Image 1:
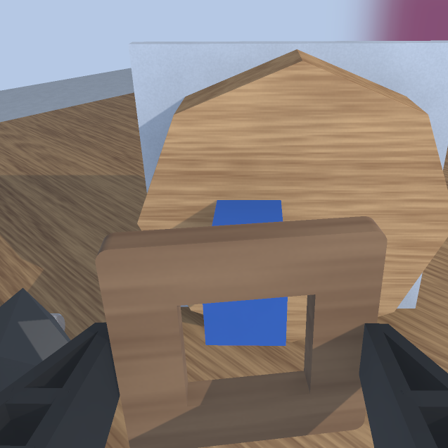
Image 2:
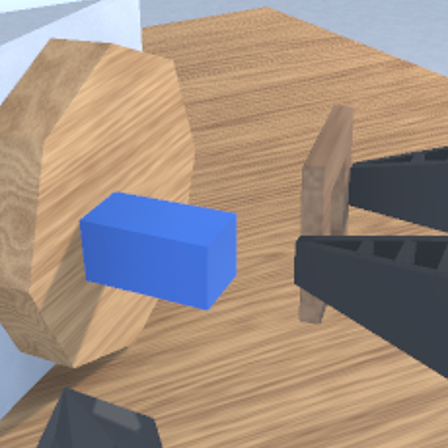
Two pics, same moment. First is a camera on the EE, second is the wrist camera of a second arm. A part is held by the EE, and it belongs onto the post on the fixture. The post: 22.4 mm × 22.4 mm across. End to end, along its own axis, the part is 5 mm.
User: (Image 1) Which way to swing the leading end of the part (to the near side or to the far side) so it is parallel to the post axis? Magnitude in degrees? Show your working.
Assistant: If it were straight, the part would be seen about 45° from end-on
It's seen about 43° from end-on
Its rear end leans 45 - 43 = 2° to the near side, so its leading end points to the far side
=> 2° to the near side

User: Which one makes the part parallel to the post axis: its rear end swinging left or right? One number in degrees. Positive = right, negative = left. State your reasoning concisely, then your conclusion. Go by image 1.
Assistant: Leading end at (245, 330)
10 mm back along its center line: (251, 374)
If it were straight, that would be at (243, 376)
The difference has a component of 7.5 px right
At about 6.05 px/mm, that's 7.5 / 6.05 = 1.2 mm
Its rear end leans asin(1.2 / 10) = 7° that way, so its leading end points left
=> -7

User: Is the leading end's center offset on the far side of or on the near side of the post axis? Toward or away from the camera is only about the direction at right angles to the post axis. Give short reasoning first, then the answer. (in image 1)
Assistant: Image 1: leading end at (245, 330), post at (245, 314)
Image 2: leading end at (317, 211), post at (222, 261)
Let g be the gap along the axis, d the offset away from image 1's camera, and s the offset to the right in image 1
s ≈ 0.3 mm
In image 1 it looks 2.9 mm out along the axis: 0.68 g + 0.73 d = 2.9
In image 2 it looks -19.1 mm across the axis (down is positive): 0.87 d - 0.5 s = -19.1
Solving: g = 27.6 mm, d = -21.8 mm
=> near side

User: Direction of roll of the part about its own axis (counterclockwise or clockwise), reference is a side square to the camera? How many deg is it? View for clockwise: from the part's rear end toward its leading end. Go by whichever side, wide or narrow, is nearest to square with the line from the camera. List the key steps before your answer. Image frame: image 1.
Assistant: Across its leading end, its midline runs from (120, 342) to (364, 320)
Square to the camera, that would run from (121, 349) to (364, 312)
So it's rolled about 5° clockwise
=> 5° clockwise

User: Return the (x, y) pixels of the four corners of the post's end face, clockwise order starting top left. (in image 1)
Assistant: (200, 280), (288, 281), (285, 345), (205, 345)

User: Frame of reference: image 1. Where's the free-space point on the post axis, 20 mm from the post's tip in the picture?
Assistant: (242, 378)

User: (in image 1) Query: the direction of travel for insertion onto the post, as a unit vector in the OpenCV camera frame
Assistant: [0.02, -0.42, 0.91]

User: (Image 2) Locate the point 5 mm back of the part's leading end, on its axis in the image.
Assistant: (335, 212)

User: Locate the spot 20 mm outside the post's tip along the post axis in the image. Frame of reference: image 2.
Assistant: (285, 275)

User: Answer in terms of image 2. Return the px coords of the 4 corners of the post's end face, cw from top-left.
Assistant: (237, 213), (236, 275), (207, 310), (206, 246)

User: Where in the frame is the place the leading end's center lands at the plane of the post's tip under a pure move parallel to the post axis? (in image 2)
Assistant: (224, 195)

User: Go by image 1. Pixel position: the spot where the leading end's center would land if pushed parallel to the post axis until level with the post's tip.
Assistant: (249, 246)
